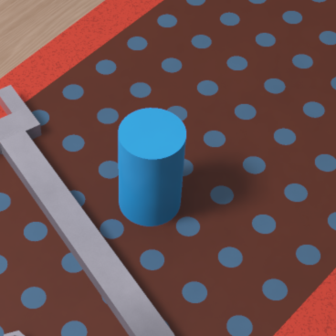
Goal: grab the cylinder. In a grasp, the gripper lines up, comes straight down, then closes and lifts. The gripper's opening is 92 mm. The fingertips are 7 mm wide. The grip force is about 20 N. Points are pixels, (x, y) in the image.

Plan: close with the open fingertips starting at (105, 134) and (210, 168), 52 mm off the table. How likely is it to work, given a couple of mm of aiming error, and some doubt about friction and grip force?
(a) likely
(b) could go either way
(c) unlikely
a
